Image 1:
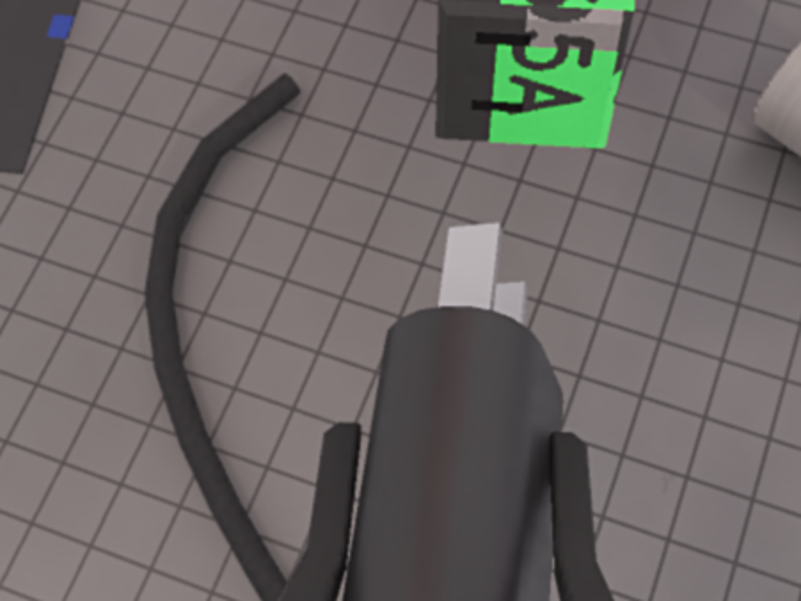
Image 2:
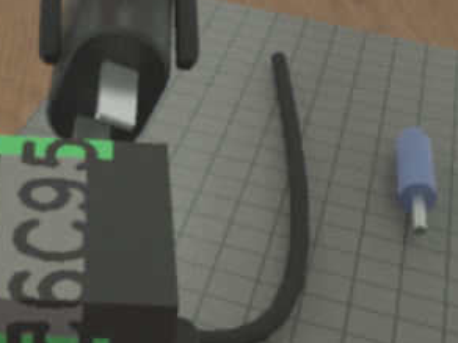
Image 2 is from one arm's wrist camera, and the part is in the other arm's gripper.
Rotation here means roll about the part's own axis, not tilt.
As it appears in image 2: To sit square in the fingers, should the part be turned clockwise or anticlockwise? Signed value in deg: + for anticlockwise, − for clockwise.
18.3
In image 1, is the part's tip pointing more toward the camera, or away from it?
away
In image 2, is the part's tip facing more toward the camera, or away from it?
toward
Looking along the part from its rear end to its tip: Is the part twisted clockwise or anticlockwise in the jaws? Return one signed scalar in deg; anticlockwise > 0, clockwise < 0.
18.3
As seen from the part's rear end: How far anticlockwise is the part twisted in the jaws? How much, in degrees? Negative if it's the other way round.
18.3
